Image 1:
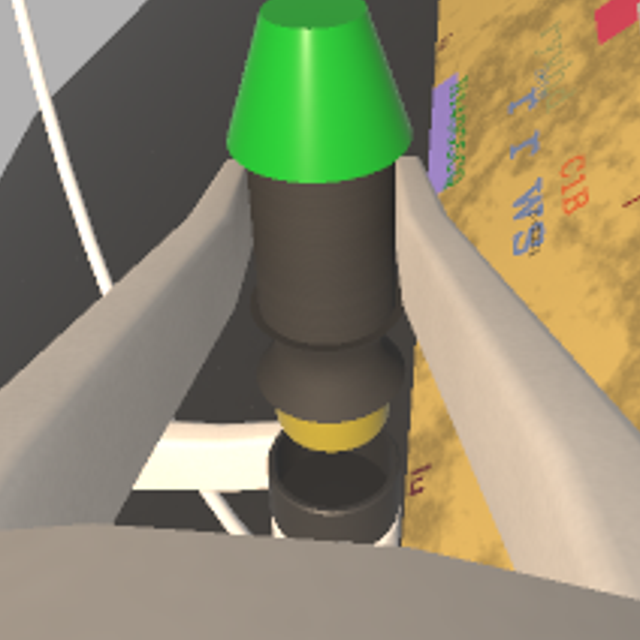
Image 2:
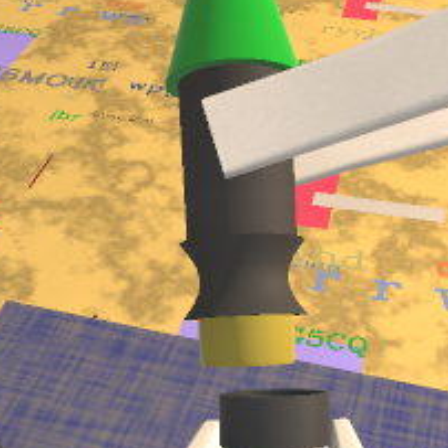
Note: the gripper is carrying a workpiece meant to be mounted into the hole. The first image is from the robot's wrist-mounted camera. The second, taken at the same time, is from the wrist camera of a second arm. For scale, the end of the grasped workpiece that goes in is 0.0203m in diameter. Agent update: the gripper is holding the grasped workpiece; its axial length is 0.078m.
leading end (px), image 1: [332, 410]
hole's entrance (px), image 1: [333, 457]
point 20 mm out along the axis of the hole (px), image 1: [330, 376]
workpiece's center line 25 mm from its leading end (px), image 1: [327, 302]
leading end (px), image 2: [248, 364]
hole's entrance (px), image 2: [274, 392]
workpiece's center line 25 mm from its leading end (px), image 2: [242, 245]
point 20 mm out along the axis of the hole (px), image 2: [272, 298]
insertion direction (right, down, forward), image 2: [0.02, 1.00, 0.10]
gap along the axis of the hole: 6.0 mm
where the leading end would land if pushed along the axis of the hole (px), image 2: [248, 393]
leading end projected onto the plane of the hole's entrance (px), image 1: [333, 434]

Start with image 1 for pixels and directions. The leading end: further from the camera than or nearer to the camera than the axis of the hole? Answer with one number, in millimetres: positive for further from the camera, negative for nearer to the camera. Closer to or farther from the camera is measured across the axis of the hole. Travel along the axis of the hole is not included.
5.5

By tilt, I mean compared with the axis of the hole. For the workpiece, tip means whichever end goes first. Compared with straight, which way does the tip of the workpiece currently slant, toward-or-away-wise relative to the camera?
Toward the camera

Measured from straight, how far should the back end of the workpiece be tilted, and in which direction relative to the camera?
2°, toward the camera

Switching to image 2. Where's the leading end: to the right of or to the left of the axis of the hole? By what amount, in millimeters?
left, 5.5 mm

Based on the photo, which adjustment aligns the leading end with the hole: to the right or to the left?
right
